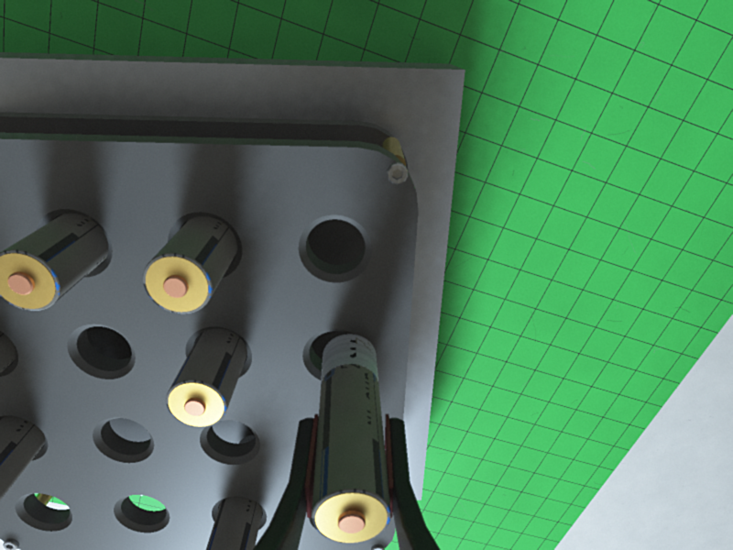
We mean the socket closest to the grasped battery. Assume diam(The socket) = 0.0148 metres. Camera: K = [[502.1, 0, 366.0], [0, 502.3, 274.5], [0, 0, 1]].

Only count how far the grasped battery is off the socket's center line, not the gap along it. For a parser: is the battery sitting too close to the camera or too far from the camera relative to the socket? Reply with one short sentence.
It is too close to the camera.

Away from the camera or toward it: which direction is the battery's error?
Toward the camera.

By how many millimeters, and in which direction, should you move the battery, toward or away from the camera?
2 mm away from the camera

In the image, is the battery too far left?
No

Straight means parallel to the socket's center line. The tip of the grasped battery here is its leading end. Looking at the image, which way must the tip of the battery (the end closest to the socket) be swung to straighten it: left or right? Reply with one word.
right

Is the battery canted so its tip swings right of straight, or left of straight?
Left
